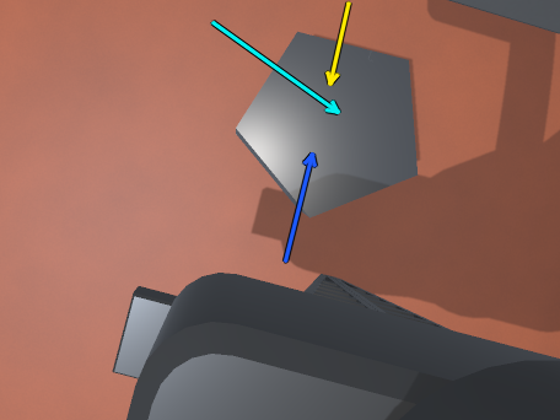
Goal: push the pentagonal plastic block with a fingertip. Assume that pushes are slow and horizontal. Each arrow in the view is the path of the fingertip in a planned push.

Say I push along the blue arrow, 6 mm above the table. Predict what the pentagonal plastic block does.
It slides along with almost no turn.
